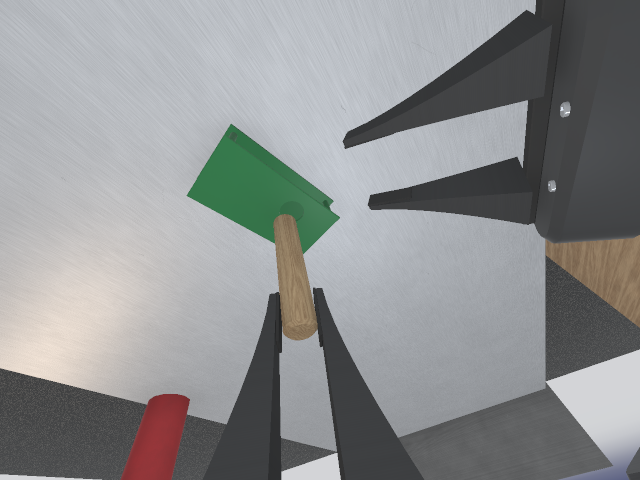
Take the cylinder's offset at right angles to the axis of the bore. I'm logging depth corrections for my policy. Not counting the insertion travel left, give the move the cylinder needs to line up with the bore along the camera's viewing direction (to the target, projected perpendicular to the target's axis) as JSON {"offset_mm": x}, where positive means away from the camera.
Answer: {"offset_mm": -5.9}
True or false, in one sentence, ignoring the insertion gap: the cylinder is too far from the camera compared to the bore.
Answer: True, it is too far from the camera.
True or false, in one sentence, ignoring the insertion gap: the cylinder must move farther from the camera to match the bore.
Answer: False, it must not move farther from the camera.
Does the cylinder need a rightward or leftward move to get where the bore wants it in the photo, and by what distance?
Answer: Rightward, 6.2 mm
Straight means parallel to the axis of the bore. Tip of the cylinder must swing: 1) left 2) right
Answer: 2
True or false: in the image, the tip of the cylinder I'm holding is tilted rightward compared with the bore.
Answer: False
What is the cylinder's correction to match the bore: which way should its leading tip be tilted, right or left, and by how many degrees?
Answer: Right, 3 degrees
